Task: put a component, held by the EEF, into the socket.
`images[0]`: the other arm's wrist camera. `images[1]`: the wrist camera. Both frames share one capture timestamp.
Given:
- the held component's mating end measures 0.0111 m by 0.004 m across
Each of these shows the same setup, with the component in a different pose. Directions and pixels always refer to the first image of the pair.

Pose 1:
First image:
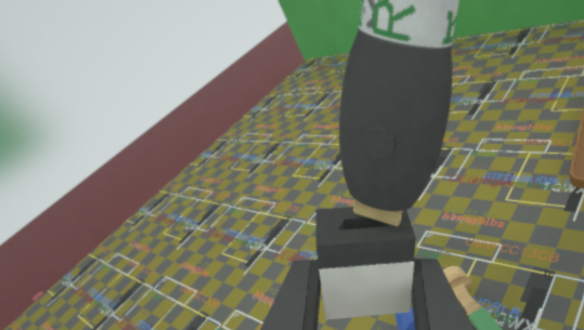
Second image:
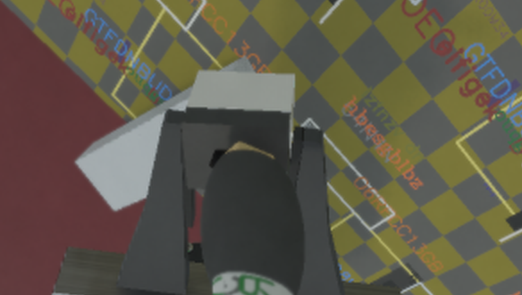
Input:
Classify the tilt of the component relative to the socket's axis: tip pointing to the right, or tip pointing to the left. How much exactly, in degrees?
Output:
left, 6 deg
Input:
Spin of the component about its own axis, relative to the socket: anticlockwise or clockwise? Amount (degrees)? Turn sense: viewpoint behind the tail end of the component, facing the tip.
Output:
clockwise, 26 deg
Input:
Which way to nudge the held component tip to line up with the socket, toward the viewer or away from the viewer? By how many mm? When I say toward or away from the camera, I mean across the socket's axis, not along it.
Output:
toward, 1.8 mm
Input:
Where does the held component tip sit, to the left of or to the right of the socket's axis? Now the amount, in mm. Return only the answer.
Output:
right, 3.5 mm
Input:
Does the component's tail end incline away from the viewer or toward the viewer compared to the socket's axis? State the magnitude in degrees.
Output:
toward, 6 deg
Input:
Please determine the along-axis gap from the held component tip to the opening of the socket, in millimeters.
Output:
1.0 mm

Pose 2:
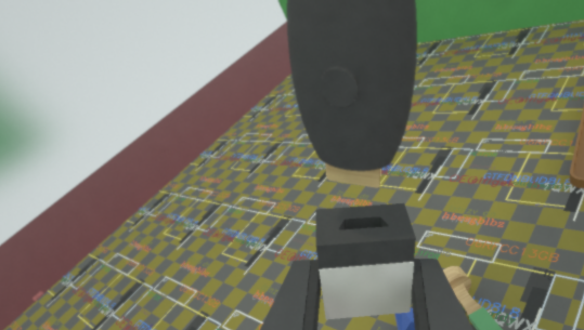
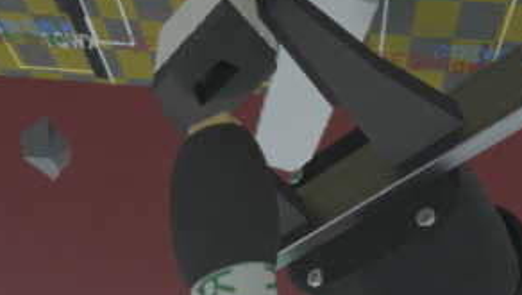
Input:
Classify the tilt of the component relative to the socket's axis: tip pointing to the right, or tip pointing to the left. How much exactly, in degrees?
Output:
left, 1 deg
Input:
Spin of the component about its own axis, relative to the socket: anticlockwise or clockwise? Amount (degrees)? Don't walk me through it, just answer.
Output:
clockwise, 20 deg
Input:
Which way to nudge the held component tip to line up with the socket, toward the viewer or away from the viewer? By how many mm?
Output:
away, 1.4 mm
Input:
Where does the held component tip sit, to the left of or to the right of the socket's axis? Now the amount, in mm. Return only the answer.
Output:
left, 1.4 mm
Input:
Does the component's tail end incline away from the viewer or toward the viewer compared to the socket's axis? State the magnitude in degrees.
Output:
toward, 9 deg
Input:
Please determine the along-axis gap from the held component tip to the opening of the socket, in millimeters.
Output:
12.1 mm

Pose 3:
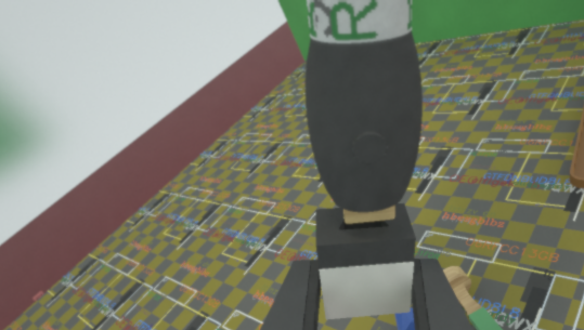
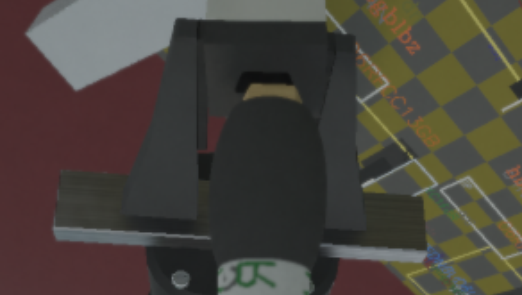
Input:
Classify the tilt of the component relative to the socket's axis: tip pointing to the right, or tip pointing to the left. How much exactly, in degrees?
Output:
right, 1 deg
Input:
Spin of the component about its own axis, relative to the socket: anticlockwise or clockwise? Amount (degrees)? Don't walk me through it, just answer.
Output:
0 deg
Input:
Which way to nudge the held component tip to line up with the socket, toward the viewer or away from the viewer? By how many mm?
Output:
away, 0.4 mm
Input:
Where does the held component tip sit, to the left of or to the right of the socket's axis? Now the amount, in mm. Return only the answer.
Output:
right, 1.4 mm
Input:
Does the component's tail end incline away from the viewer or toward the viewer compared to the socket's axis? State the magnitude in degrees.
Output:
toward, 9 deg
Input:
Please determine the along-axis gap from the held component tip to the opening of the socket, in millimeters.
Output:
2.2 mm
